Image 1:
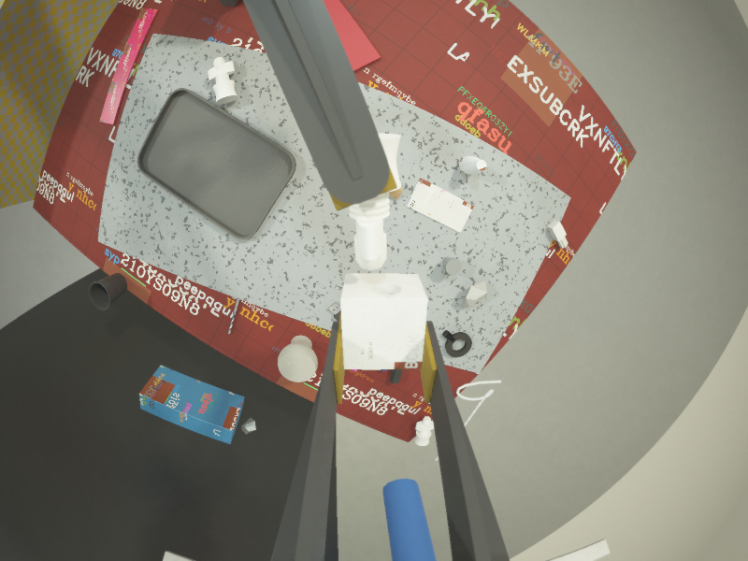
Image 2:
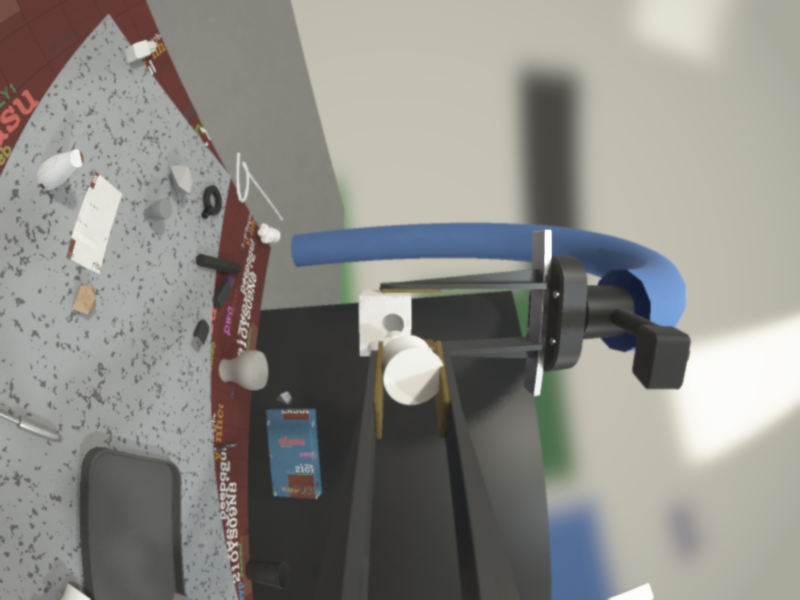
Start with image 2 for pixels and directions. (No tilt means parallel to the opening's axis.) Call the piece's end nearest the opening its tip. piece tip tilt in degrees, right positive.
-9.7
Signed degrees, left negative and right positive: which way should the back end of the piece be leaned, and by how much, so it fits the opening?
-9.7°
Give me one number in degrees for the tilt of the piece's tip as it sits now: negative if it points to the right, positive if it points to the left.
+9.7°
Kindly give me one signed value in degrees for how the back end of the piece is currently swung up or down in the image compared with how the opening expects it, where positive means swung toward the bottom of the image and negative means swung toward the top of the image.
+1.9°
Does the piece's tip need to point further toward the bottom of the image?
Yes
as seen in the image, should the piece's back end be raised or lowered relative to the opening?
it should be raised.
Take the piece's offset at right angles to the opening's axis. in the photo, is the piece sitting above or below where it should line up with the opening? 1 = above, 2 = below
2
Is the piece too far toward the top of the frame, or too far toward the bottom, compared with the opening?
Too far toward the bottom
